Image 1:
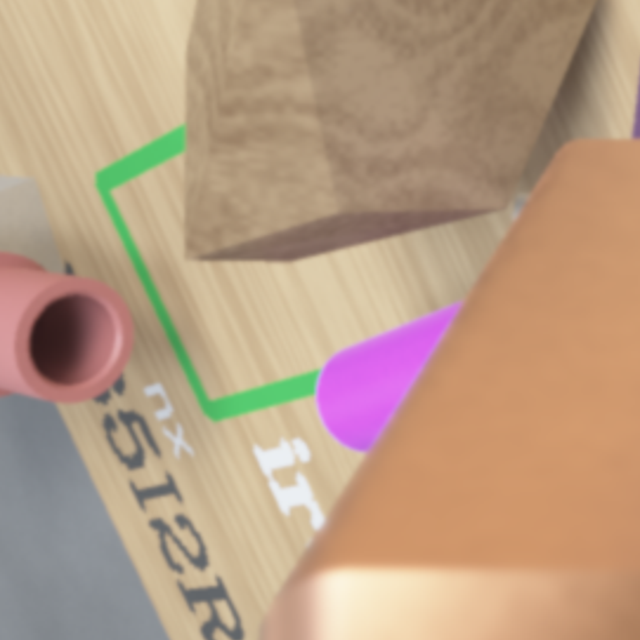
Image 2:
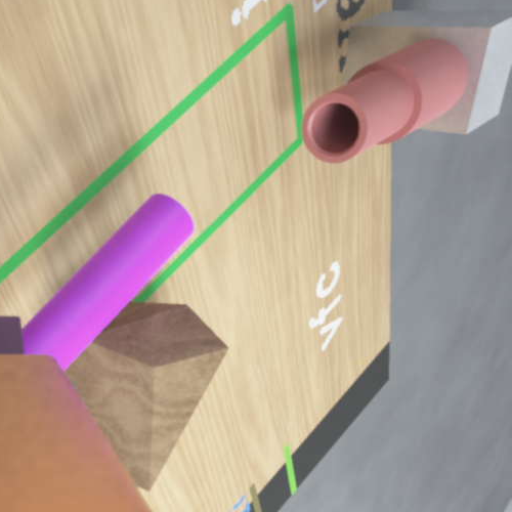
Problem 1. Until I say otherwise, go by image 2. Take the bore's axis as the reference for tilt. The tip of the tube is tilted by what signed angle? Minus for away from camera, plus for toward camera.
+12°

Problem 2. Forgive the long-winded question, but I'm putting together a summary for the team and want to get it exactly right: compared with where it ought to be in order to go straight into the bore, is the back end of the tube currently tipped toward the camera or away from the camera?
Away

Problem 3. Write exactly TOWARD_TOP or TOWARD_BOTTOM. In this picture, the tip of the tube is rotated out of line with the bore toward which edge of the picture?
TOWARD_TOP

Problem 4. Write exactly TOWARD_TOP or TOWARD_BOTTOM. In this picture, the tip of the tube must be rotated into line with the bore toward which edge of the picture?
TOWARD_BOTTOM
